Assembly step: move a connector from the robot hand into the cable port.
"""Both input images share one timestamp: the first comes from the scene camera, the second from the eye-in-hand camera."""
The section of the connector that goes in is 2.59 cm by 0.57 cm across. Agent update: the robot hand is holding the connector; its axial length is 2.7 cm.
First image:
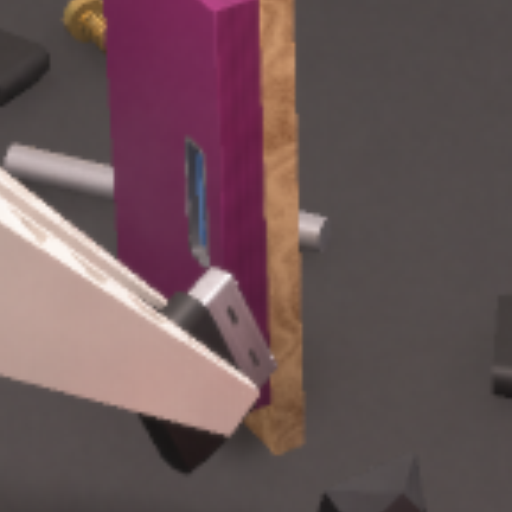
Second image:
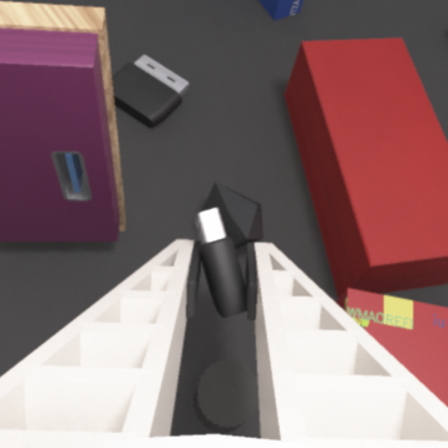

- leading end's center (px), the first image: [245, 317]
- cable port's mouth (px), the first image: [197, 203]
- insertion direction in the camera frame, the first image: [0.86, -0.27, 0.43]
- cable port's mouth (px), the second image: [72, 177]
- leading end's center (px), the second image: [205, 214]
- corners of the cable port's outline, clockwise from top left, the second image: [54, 153], [78, 153], [88, 199], [68, 199]
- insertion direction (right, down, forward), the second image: [-0.06, -0.85, 0.53]
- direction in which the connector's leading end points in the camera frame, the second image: [-0.29, -0.94, 0.17]
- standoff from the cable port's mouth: 11.1 mm
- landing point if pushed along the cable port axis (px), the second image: [204, 179]
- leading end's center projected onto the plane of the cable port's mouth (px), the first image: [297, 297]

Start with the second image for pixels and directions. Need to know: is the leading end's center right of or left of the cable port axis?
right

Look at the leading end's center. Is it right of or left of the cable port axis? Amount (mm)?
right, 36.6 mm

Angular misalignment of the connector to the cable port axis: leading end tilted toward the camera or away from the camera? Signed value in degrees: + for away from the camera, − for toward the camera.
-19

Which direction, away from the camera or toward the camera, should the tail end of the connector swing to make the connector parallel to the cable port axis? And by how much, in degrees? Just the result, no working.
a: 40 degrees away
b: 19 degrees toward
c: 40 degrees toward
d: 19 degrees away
b

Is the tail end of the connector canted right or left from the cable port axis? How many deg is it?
right, 17 degrees

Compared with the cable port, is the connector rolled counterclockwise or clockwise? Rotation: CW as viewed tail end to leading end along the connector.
counterclockwise
